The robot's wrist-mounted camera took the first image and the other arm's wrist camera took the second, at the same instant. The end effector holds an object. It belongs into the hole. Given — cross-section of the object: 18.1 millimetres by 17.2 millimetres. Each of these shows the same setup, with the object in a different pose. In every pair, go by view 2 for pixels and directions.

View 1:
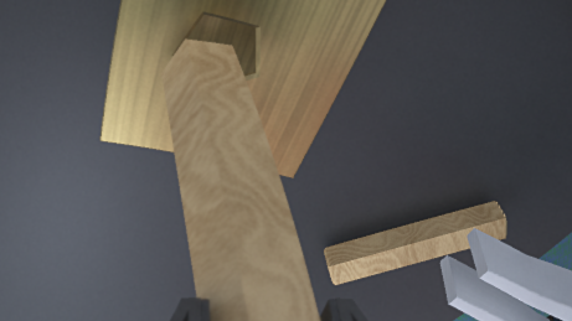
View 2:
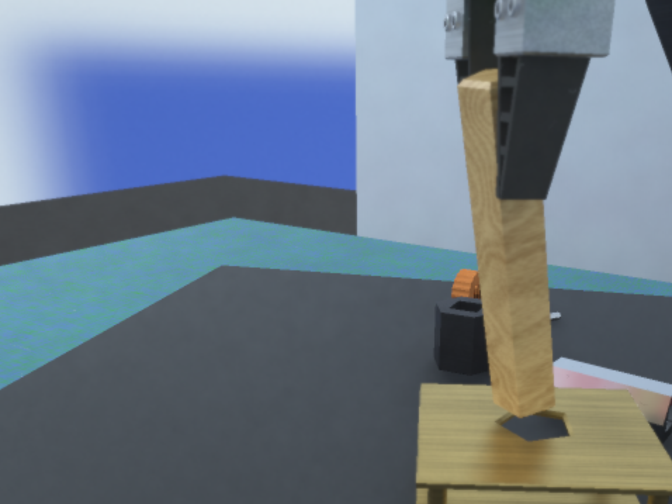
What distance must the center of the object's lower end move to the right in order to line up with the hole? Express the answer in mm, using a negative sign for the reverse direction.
3.5
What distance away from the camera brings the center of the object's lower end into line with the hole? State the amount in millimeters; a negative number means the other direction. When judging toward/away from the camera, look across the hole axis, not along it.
-4.1
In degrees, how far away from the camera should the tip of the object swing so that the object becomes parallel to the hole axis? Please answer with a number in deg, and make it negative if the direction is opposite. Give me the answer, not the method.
-12
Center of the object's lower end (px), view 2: [525, 401]
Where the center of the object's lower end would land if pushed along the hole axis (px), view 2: [524, 415]
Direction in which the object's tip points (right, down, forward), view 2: [0.14, 0.84, 0.52]

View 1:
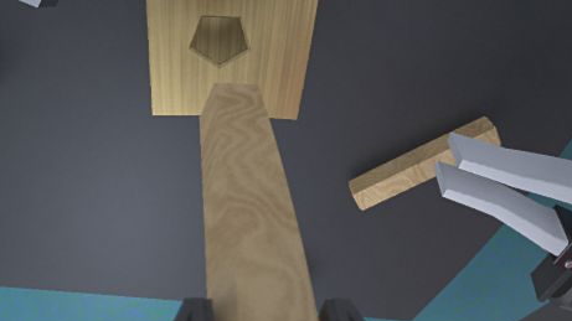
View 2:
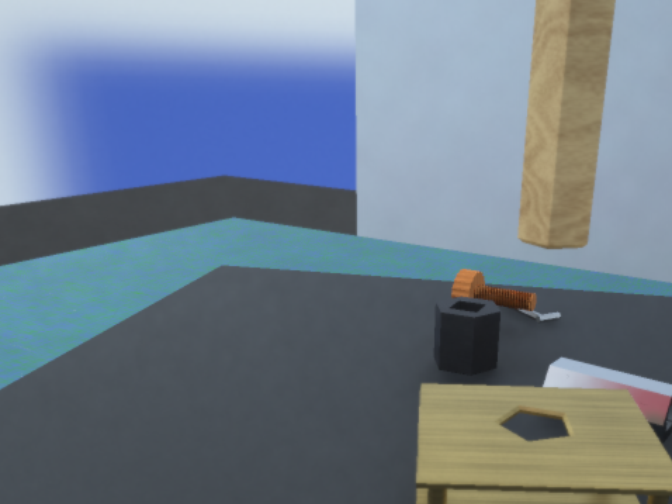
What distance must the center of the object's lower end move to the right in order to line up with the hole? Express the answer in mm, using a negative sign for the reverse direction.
0.0
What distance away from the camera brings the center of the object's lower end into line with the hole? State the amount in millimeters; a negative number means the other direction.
0.0
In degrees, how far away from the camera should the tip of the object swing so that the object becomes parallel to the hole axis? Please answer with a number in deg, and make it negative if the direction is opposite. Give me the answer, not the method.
0
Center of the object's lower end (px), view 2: [553, 243]
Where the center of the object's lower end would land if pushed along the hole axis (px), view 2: [536, 422]
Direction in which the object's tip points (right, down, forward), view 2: [-0.03, 0.93, 0.37]

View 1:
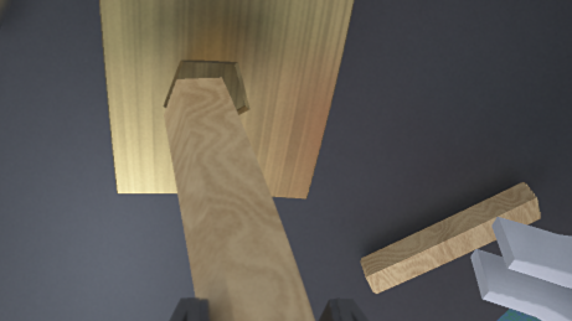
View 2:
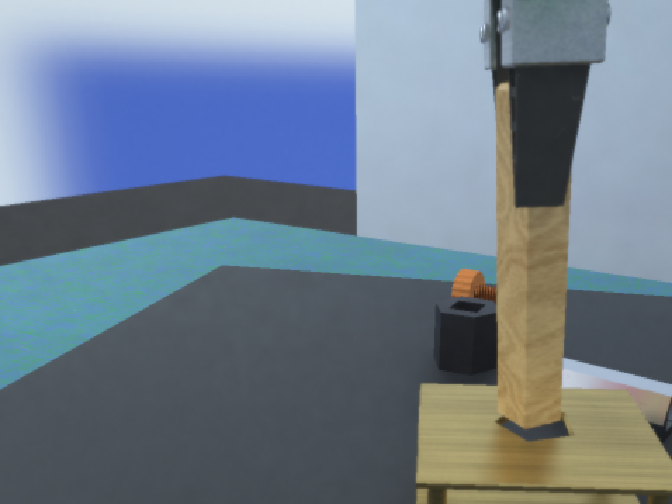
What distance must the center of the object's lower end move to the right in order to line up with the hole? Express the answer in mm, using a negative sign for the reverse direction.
1.9
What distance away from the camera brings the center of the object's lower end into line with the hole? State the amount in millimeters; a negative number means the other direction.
-2.2
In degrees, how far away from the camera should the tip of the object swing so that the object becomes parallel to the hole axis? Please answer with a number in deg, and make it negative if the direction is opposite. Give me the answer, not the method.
-8
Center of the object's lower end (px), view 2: [530, 413]
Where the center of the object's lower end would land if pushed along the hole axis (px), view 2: [530, 418]
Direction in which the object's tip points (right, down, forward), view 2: [0.06, 0.87, 0.49]
